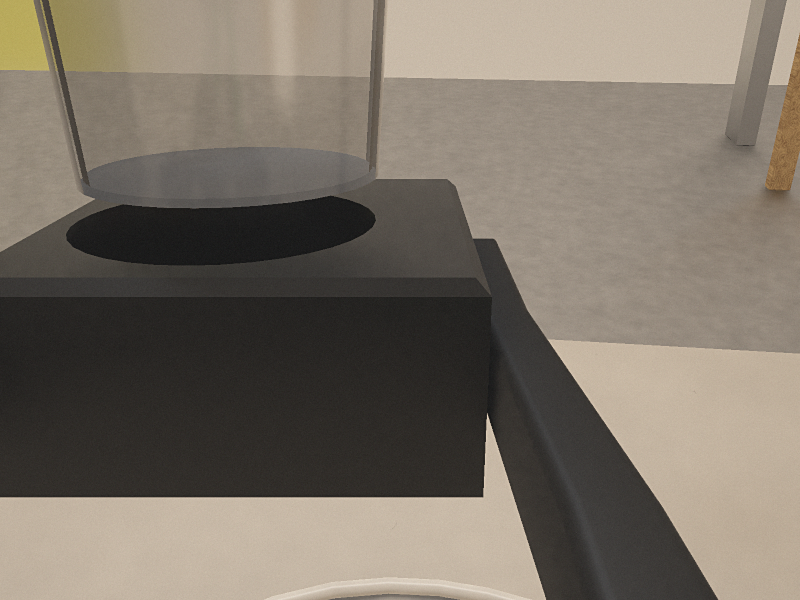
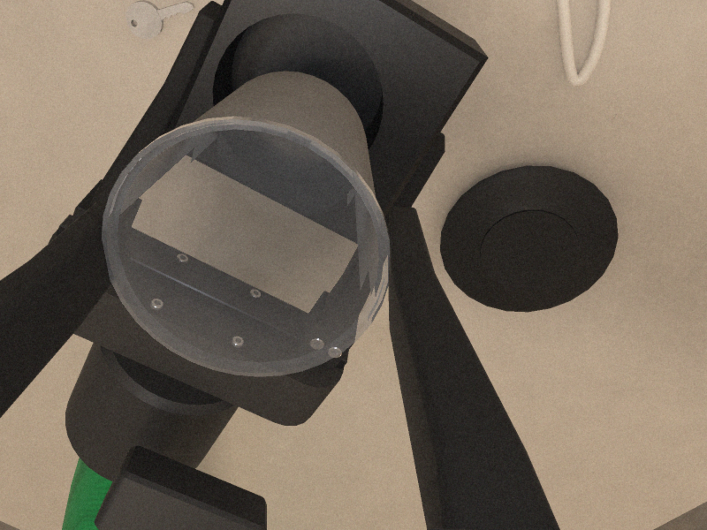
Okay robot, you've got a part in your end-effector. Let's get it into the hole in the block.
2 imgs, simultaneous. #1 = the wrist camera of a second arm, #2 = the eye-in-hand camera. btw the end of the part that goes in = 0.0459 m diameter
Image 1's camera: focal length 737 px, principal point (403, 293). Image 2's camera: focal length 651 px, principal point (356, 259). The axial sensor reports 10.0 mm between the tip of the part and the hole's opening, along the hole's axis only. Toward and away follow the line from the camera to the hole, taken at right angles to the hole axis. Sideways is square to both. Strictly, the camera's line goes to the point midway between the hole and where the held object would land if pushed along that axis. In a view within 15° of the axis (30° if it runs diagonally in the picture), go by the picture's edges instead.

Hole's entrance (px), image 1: (227, 220)
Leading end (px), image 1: (233, 174)
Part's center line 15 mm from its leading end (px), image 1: (225, 75)
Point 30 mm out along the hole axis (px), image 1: (212, 40)
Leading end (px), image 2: (290, 149)
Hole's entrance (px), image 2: (297, 104)
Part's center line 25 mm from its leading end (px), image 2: (278, 178)
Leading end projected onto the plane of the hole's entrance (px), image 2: (294, 138)
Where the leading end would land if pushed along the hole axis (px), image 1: (238, 236)

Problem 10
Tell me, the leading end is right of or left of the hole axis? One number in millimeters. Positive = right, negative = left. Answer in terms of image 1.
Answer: 1.6

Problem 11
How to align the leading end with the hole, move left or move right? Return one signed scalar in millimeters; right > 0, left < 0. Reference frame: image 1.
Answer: -1.6

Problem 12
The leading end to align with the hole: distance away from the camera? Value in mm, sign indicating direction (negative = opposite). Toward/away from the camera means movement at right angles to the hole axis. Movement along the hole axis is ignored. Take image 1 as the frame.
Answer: 11.0

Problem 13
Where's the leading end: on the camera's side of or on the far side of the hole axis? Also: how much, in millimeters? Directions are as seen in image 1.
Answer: 11.0 mm to the camera's side

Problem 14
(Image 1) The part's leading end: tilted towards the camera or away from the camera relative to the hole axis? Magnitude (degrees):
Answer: 0 degrees

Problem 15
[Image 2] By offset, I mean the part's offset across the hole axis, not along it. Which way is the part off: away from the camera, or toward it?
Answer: away
